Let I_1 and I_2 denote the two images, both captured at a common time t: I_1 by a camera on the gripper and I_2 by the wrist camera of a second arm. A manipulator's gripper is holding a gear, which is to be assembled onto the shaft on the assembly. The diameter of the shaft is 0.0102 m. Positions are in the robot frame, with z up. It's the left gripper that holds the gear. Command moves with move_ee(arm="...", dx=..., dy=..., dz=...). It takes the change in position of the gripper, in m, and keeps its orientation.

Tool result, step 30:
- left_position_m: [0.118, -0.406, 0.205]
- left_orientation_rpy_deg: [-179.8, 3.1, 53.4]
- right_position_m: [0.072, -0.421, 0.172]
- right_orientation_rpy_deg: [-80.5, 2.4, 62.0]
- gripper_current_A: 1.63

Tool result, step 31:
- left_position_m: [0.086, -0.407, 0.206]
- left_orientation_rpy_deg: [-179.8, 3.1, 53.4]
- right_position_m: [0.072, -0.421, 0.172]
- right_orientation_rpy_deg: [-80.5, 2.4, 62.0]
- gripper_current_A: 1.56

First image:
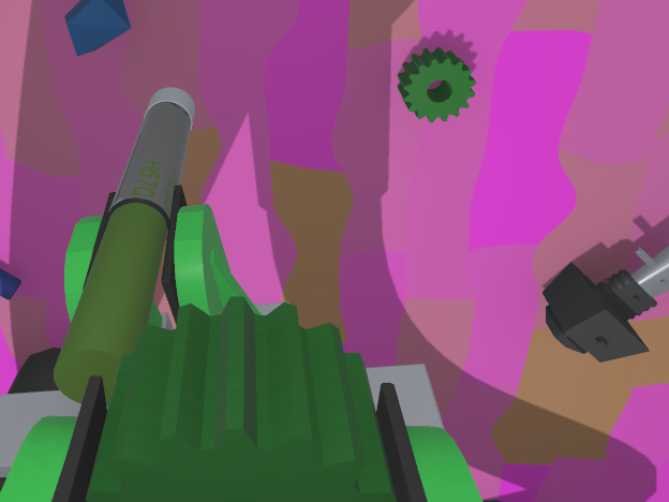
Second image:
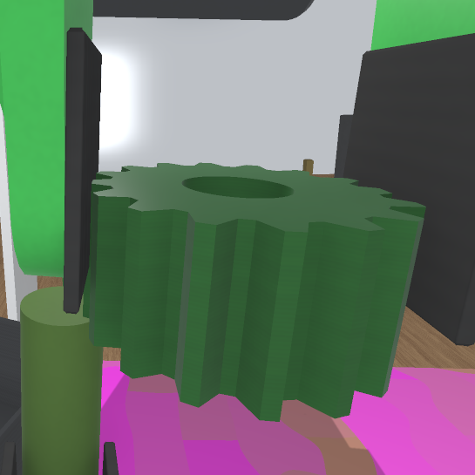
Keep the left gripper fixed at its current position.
move_ee(arm="left", dx=0.000, dy=0.000, dz=0.000)
